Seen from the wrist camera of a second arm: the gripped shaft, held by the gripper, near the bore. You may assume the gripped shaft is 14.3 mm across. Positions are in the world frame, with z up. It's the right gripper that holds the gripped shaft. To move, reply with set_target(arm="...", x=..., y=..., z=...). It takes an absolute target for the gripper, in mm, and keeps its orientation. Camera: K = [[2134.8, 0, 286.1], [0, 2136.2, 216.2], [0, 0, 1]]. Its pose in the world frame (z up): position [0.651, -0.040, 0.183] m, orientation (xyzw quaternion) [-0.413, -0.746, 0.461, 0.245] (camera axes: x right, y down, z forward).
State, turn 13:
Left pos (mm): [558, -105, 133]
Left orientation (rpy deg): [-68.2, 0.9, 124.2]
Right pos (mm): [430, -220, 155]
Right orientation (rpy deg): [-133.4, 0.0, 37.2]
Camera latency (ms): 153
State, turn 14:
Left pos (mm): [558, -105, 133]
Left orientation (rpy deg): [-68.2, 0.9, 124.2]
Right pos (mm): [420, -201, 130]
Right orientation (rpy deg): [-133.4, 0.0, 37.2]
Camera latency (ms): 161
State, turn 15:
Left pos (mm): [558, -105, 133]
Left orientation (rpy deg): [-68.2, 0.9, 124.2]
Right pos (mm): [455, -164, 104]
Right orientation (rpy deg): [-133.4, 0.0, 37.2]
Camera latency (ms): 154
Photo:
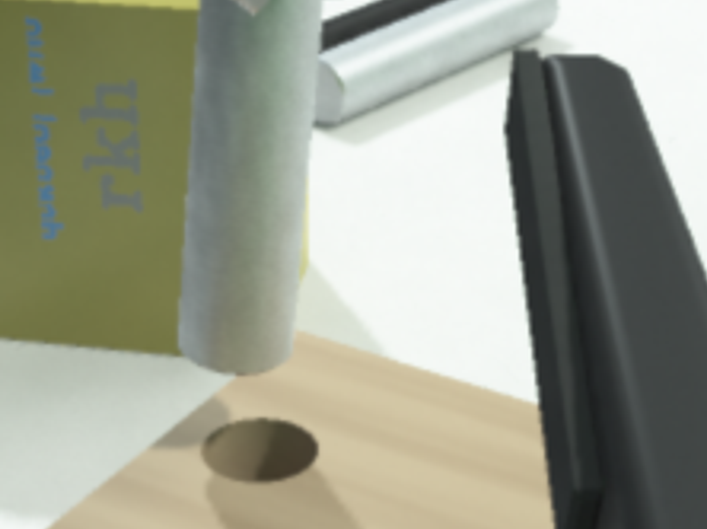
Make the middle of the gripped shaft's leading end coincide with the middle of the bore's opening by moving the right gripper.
set_target(arm="right", x=457, y=-159, z=92)
